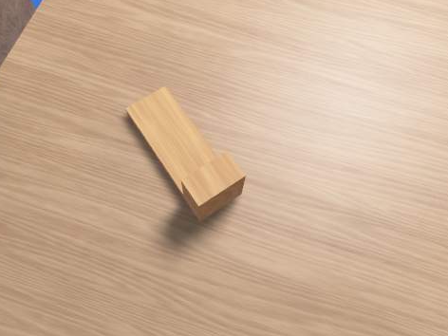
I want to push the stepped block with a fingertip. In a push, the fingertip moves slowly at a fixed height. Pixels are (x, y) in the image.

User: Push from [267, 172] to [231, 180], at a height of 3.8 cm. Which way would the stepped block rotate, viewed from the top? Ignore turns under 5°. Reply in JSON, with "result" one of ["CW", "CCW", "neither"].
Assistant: {"result": "CW"}

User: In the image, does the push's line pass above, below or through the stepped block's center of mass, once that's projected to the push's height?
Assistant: Below it
